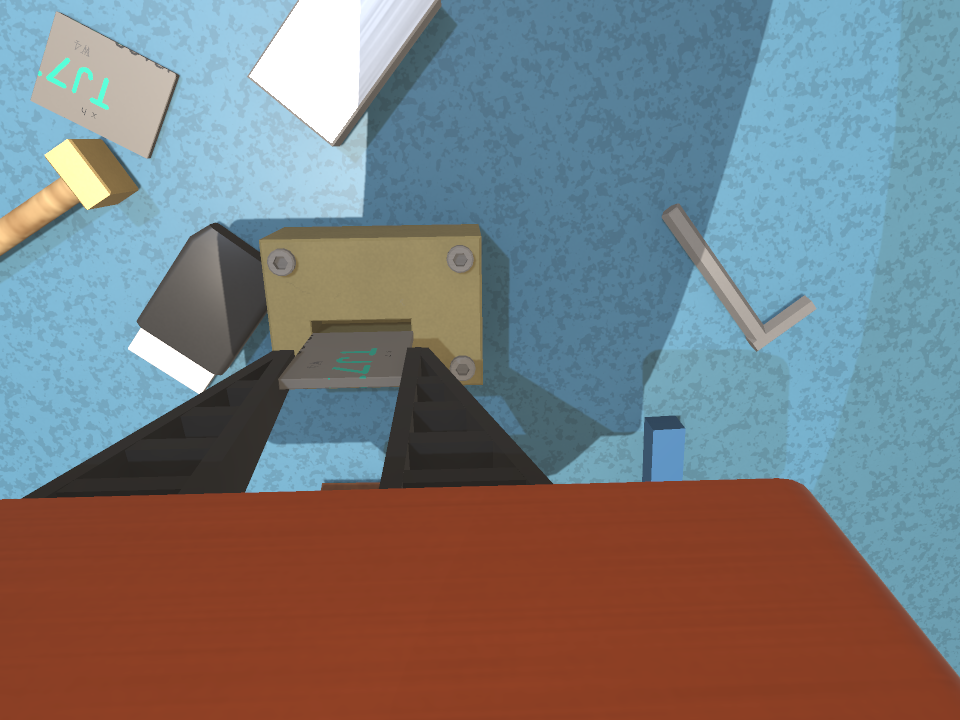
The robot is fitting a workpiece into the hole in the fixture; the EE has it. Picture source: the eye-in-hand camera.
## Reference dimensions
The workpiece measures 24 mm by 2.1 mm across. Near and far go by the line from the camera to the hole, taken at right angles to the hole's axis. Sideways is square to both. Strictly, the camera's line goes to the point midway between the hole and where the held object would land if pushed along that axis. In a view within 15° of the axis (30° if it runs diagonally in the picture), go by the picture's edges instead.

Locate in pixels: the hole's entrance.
(361, 328)
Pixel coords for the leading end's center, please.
(363, 336)
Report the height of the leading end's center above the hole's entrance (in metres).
0.0148 m
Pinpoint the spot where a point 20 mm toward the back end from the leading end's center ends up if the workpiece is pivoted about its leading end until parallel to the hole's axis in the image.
(350, 363)
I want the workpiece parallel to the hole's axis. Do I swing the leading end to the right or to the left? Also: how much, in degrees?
0°
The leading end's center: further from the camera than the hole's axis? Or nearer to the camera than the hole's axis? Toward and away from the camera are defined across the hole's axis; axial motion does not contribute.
Nearer
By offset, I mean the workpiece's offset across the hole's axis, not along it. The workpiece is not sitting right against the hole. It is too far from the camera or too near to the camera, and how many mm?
Too near to the camera, by 3.2 mm.
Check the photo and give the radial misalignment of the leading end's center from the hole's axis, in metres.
0.0035 m
